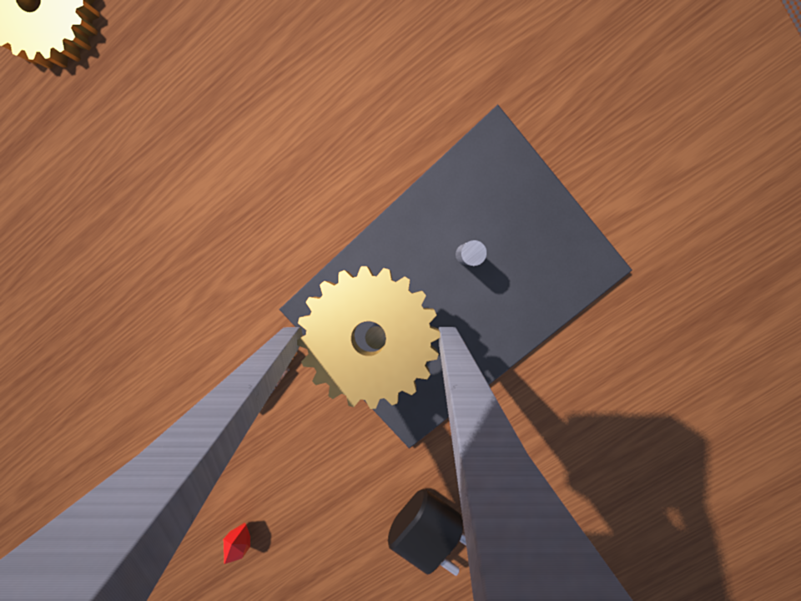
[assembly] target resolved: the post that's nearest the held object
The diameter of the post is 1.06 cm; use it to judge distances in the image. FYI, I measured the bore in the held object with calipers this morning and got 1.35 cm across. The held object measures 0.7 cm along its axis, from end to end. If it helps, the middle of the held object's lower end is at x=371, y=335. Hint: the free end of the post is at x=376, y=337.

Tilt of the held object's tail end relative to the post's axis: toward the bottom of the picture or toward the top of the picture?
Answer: up

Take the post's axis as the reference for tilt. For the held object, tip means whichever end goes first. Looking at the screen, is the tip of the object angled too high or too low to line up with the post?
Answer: Too low

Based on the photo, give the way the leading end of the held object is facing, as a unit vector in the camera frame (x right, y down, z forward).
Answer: [0.00, -0.05, 1.00]

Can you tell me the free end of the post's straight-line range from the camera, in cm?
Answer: 13.7 cm

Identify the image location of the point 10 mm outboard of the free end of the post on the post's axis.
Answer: x=372, y=343

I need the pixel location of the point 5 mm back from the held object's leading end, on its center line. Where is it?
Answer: x=369, y=337

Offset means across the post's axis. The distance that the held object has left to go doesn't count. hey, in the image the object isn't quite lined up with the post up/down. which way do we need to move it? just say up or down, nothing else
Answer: down

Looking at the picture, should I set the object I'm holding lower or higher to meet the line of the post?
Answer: lower

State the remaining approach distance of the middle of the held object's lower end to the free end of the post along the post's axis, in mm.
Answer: 12.8 mm

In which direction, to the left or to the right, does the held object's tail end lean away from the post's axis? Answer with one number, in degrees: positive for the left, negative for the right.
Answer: -2

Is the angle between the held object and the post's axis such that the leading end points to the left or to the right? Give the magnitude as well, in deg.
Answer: left, 2°

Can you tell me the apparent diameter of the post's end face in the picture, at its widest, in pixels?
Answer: 24 px

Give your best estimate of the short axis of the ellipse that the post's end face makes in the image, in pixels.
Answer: 23 px

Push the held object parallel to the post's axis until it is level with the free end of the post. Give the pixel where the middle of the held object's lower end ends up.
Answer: x=376, y=328
